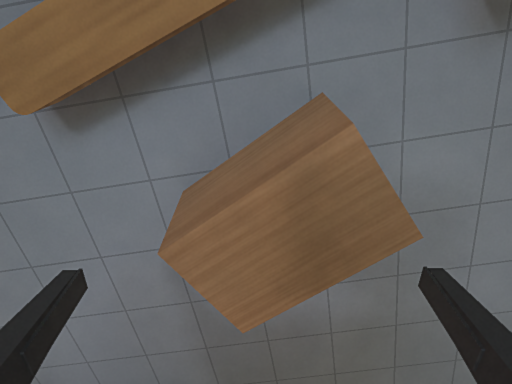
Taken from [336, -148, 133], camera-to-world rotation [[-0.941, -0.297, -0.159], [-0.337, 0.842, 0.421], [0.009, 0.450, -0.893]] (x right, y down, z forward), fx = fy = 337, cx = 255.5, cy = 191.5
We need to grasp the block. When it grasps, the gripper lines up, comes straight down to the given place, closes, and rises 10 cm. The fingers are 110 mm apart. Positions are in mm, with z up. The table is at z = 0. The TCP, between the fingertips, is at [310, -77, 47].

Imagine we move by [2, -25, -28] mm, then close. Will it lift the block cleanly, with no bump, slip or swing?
No

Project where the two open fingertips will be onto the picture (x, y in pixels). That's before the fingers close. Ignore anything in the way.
[121, 176] and [417, 175]

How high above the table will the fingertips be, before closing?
18 mm

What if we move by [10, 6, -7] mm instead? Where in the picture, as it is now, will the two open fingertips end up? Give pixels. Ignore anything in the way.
[62, 269] and [375, 267]

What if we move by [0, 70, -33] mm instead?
[97, 335] and [316, 334]

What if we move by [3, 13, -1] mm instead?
[72, 302] and [390, 300]

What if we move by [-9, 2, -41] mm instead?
[147, 223] and [394, 222]

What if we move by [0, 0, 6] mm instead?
[77, 291] and [428, 288]

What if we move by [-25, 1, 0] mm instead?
[161, 300] and [482, 297]
